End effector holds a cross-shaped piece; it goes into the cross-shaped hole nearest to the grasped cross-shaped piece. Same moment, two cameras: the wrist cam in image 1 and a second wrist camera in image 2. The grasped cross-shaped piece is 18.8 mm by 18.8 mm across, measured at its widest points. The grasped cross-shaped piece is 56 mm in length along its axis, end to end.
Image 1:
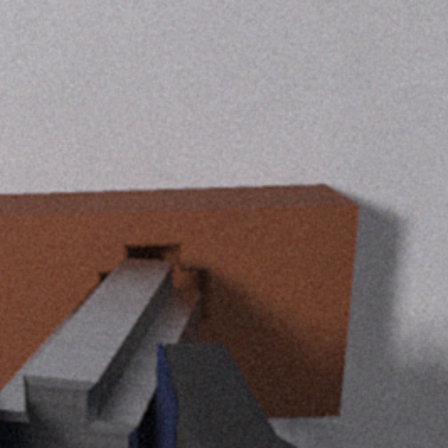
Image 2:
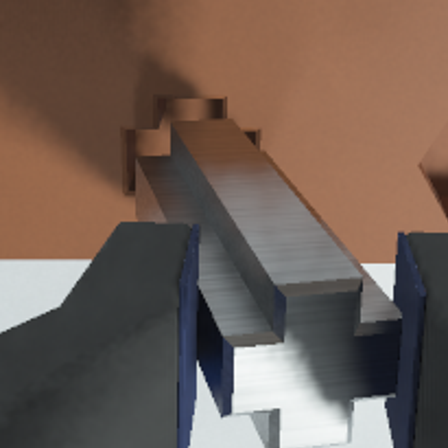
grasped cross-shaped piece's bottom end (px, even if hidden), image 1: (148, 309)
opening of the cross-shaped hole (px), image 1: (154, 298)
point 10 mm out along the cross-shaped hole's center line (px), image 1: (159, 315)
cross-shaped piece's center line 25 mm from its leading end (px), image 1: (116, 359)
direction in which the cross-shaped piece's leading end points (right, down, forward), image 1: [0.27, -0.36, 0.90]
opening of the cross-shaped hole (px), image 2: (191, 162)
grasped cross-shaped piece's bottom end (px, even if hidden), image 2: (199, 180)
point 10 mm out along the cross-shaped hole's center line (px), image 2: (185, 185)
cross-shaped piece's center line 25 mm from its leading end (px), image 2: (241, 248)
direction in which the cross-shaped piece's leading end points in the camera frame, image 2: [-0.28, -0.34, 0.90]
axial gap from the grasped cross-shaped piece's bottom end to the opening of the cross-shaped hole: 7.3 mm
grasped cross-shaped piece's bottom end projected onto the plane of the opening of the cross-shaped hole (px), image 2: (202, 164)
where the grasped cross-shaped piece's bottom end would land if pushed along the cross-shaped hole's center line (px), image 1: (145, 297)
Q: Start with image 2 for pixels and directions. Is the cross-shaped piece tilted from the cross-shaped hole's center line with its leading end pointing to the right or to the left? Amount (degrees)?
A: 15 deg left
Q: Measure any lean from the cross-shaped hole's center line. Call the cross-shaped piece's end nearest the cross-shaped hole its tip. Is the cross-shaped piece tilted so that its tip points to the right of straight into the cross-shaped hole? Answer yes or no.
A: no
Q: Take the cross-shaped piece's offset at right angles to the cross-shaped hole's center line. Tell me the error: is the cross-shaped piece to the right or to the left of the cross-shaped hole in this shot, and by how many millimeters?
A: To the right, 1.7 millimeters
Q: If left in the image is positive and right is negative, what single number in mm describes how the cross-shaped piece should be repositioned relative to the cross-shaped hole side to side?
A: +1.7 mm
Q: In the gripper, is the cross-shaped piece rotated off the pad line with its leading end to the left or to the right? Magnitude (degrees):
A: 16 deg left
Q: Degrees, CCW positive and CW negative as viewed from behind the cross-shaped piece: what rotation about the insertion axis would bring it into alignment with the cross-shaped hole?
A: 2°
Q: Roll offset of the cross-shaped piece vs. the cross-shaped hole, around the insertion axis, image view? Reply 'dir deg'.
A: cw 2
